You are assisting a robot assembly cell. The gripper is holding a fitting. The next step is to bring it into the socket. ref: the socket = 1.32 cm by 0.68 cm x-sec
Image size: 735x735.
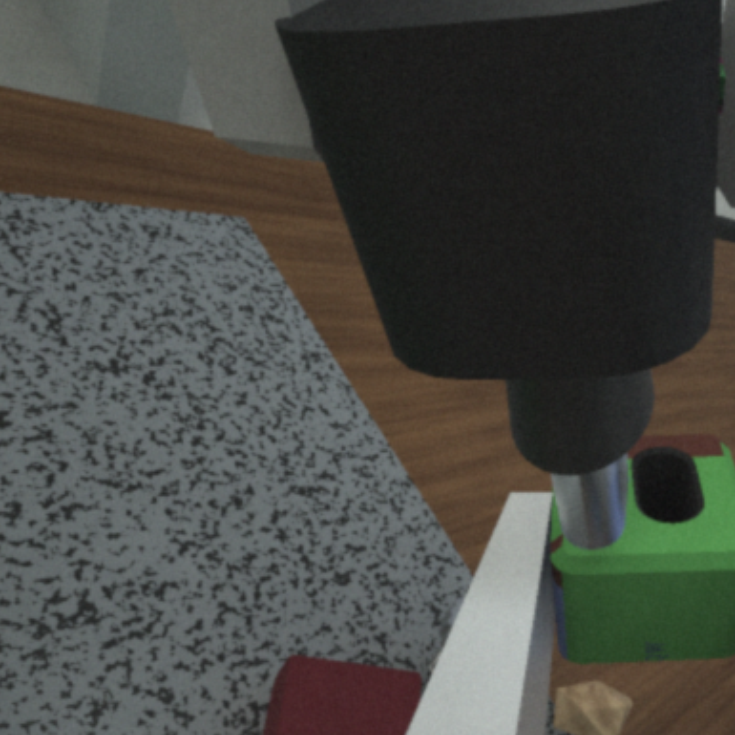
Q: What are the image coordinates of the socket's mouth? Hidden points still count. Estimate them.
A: (666, 482)

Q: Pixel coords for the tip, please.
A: (596, 505)

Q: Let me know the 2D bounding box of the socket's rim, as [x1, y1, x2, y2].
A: [636, 449, 699, 519]

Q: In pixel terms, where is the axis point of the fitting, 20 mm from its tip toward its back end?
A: (574, 338)

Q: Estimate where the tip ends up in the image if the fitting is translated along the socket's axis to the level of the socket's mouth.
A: (597, 531)

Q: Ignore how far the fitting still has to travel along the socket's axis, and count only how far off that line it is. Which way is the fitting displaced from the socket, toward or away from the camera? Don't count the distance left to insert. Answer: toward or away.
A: toward

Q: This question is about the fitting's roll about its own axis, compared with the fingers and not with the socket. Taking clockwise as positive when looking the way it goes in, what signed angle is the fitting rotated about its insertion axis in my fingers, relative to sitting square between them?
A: 6°

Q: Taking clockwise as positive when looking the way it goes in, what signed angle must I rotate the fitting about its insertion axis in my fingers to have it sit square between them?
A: -6°

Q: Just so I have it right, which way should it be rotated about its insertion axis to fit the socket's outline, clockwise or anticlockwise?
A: Anticlockwise

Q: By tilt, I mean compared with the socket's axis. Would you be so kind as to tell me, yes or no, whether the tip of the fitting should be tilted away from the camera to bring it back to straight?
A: No

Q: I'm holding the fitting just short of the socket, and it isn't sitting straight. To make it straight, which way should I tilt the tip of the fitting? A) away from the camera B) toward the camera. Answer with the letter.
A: B

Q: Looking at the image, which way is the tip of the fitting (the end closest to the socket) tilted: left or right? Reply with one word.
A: right

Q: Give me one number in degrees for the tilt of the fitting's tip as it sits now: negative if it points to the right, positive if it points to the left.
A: -4°
